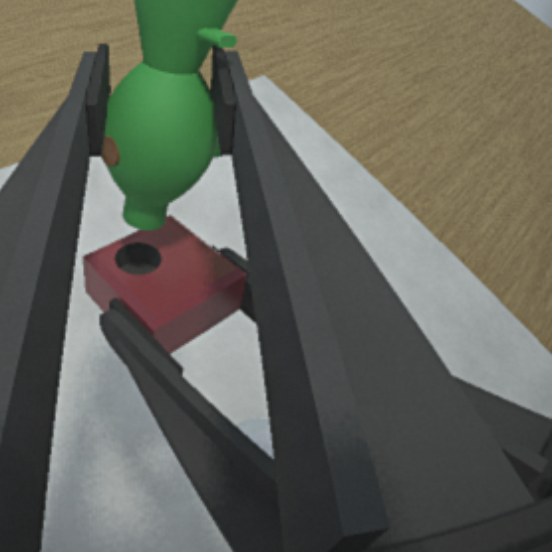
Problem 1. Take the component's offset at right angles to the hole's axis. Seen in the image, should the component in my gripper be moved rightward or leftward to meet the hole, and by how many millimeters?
Leftward, 1.2 mm
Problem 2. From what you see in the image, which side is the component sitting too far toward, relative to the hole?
The right
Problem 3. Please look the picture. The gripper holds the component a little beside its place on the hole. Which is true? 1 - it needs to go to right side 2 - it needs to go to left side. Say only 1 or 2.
2
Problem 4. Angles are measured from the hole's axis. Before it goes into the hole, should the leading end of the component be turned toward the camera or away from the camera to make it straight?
away
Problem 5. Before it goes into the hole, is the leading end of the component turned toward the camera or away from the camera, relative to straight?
toward
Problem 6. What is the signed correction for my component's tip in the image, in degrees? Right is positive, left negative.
8°
